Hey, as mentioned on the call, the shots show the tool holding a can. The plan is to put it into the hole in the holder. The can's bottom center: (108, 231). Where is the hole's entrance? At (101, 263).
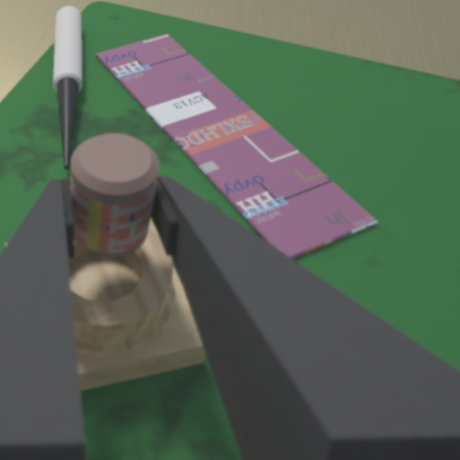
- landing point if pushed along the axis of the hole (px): (106, 251)
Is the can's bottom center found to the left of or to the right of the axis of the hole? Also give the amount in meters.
0.0011 m right
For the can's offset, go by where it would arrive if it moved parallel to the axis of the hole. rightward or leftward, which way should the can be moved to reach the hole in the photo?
leftward
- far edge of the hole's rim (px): (104, 232)
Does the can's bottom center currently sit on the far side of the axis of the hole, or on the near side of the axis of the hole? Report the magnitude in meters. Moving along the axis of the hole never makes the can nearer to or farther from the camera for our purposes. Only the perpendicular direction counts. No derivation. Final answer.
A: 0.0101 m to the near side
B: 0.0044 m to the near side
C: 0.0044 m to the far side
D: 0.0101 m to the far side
C
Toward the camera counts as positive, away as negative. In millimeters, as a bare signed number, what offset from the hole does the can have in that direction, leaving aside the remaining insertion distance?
-4.4
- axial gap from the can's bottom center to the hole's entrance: 0.0089 m
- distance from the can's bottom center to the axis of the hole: 0.0046 m
